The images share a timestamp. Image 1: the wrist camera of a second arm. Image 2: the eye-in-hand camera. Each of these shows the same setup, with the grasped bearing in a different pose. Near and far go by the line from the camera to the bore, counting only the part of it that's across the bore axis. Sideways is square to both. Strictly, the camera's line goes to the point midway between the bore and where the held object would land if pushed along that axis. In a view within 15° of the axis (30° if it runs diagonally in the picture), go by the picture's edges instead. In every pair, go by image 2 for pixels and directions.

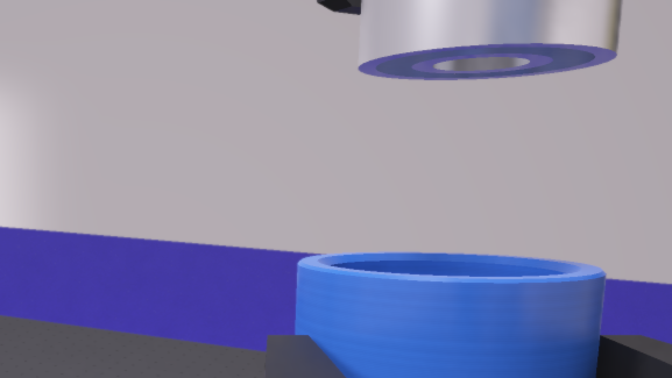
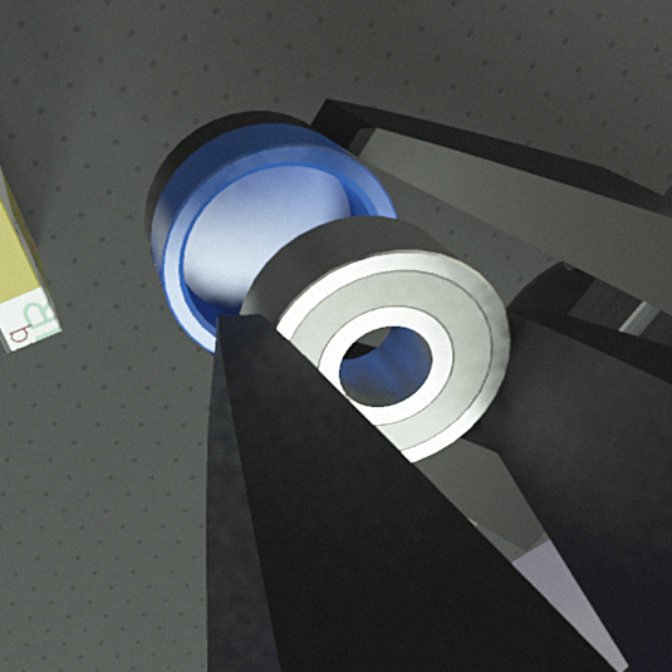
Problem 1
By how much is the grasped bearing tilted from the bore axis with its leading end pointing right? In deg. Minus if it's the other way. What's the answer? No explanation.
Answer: 0
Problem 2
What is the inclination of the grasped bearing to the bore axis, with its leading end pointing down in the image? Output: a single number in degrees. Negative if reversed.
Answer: 0
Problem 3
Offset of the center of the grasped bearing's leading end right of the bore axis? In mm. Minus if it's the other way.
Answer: 2.6
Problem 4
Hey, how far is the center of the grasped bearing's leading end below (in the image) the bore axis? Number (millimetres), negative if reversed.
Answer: -1.3
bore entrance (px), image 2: (280, 262)
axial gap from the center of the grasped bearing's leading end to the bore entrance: 25.1 mm

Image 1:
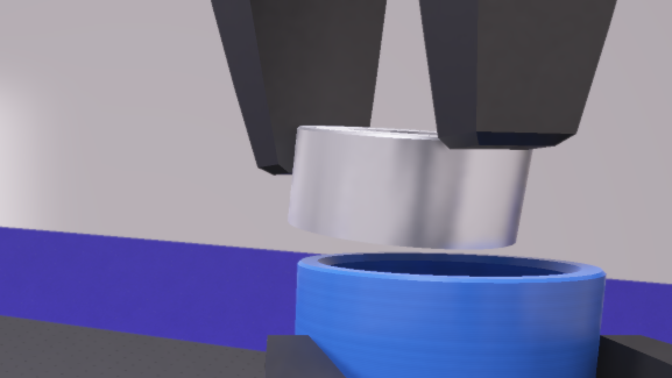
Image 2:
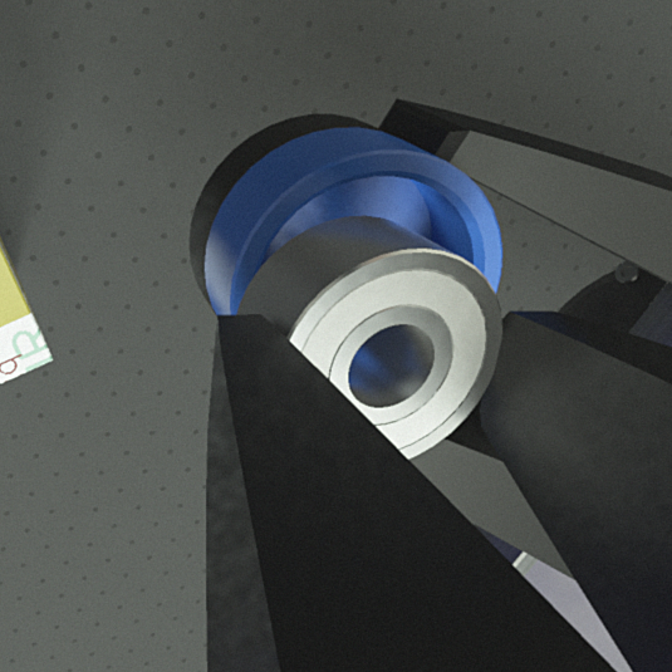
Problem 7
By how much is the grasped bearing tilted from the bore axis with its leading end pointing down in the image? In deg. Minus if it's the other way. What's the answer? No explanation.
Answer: 4
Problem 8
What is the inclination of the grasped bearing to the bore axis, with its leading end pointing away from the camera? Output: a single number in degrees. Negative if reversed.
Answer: -5
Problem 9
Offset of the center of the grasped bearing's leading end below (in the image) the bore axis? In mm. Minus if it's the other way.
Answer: 5.9
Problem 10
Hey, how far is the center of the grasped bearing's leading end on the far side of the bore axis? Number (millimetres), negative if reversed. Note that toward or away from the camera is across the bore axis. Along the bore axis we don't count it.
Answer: -1.9
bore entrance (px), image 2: (367, 288)
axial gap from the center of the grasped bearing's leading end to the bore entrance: 4.3 mm

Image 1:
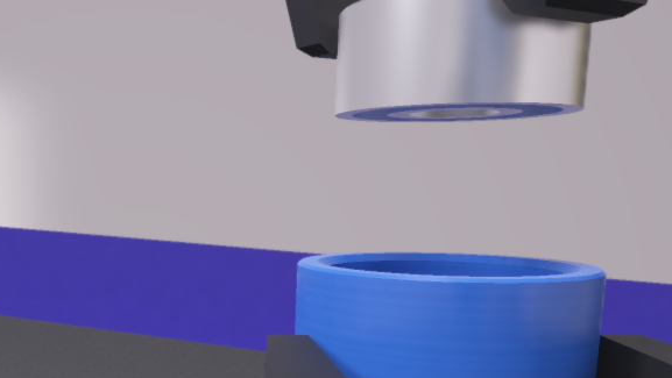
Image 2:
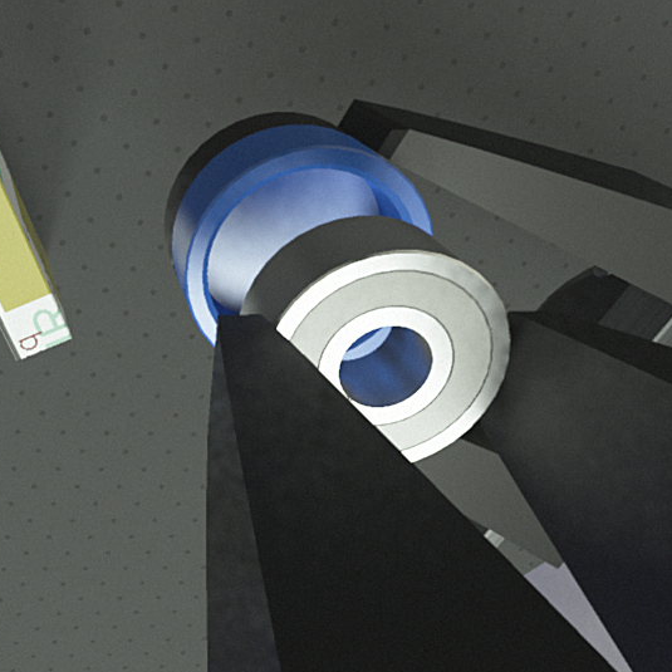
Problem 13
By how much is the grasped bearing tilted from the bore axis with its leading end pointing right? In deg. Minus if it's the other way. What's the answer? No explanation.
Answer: 0
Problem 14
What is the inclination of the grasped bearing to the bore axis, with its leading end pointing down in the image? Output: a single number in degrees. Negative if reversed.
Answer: 0
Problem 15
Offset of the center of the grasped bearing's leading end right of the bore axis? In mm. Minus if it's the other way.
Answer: 0.0
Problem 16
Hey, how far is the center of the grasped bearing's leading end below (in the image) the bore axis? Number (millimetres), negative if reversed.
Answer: 0.0
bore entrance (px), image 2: (309, 268)
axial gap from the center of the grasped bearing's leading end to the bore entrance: 19.3 mm

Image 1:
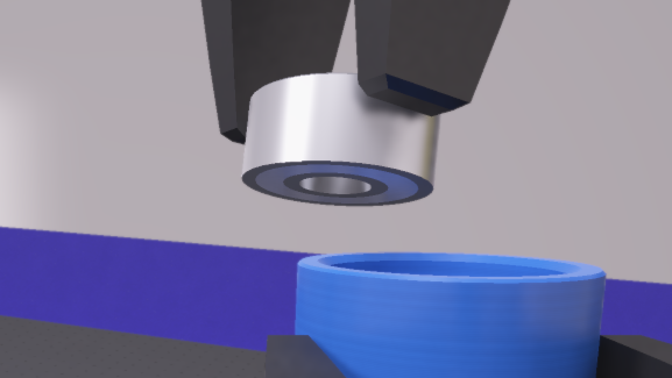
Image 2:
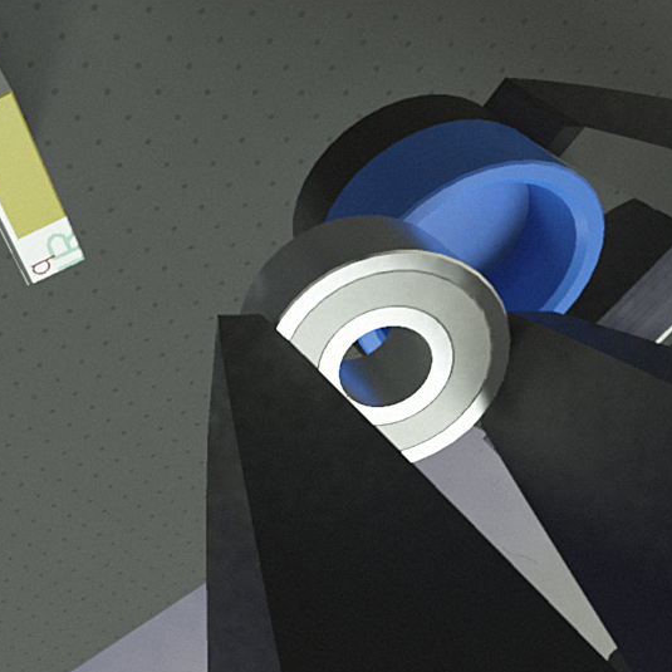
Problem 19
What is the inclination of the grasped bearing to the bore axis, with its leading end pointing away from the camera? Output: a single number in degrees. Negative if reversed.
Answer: 14
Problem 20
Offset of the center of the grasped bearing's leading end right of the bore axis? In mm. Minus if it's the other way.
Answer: -16.4
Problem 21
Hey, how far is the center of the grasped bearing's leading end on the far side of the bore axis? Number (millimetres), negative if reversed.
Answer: -19.0
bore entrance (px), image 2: (478, 279)
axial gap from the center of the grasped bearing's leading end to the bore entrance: 10.1 mm

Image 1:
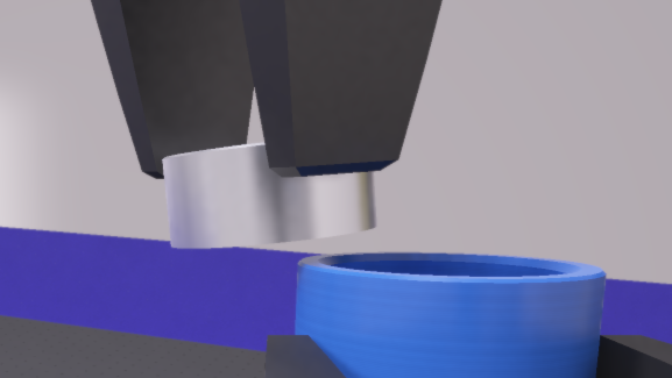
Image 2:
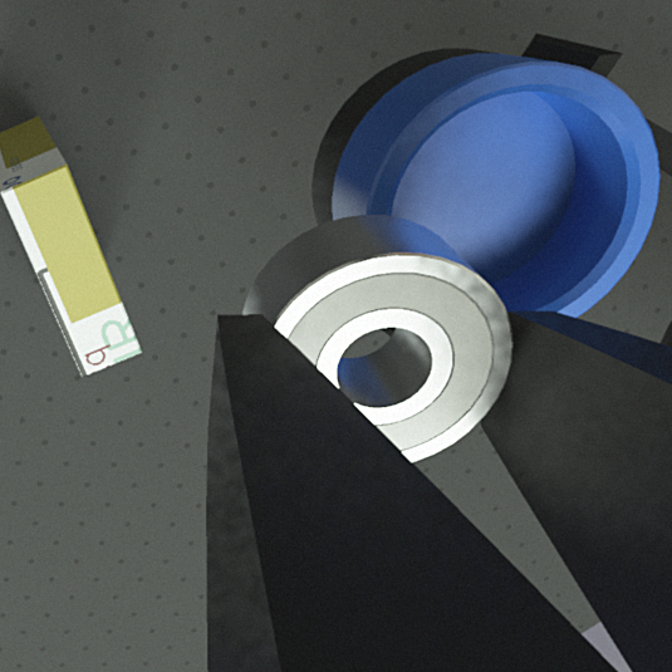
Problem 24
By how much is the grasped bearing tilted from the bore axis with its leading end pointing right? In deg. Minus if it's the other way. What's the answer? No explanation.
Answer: 3
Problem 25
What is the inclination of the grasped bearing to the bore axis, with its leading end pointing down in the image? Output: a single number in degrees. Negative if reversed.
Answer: -5
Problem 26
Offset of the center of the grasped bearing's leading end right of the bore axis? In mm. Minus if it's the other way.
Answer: -19.6
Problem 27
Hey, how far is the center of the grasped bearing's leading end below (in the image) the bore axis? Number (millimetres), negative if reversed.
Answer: 13.7
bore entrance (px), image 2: (511, 213)
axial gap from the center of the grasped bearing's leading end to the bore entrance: 2.9 mm

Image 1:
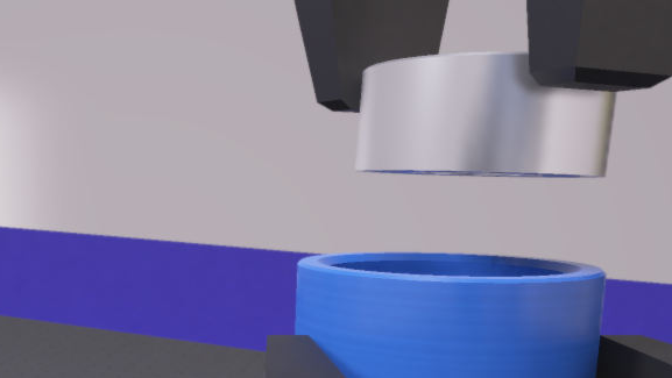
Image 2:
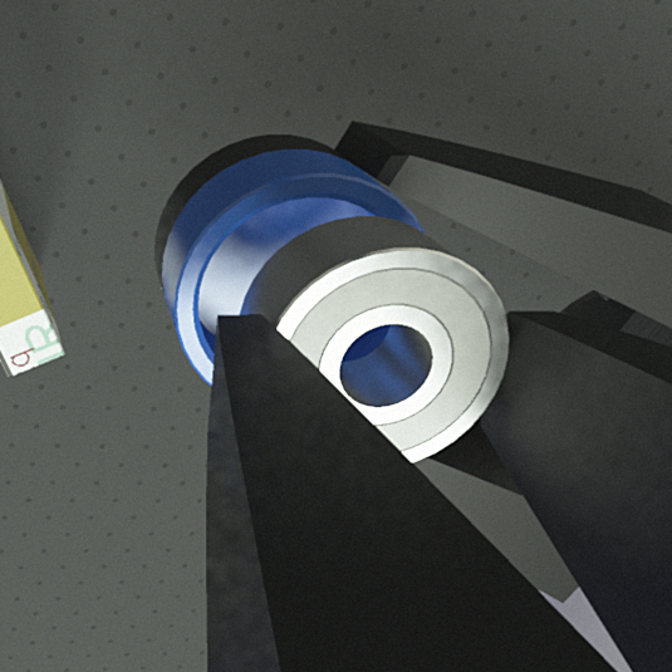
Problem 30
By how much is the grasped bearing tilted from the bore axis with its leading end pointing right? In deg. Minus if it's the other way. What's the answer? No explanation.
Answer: -1
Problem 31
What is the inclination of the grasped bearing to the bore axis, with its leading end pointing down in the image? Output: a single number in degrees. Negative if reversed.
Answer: 2
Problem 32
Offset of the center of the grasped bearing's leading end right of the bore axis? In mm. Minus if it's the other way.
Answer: 2.4
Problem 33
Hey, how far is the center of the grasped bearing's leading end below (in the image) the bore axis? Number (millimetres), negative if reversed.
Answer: -1.8
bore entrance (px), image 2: (304, 301)
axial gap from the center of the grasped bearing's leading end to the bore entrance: 11.6 mm
